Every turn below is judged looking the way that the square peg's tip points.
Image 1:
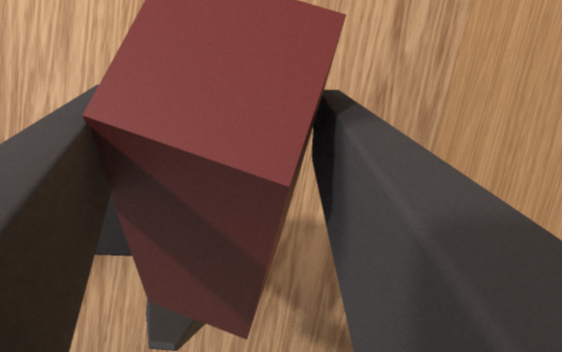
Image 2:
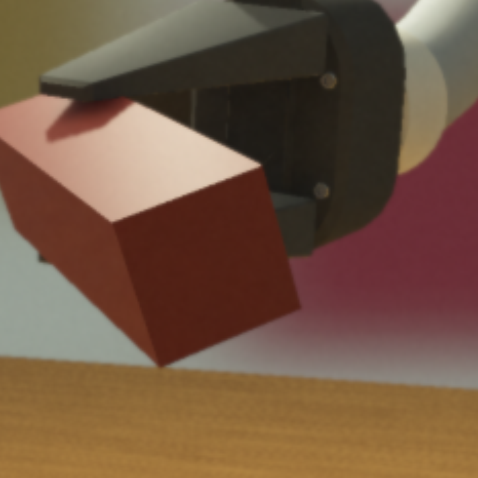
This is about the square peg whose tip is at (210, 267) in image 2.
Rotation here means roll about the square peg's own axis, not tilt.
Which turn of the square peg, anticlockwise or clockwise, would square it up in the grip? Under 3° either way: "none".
anticlockwise

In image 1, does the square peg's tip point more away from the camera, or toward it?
away

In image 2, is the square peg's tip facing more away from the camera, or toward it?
toward

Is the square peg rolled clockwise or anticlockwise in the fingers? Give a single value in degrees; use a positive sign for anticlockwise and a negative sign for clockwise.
-19
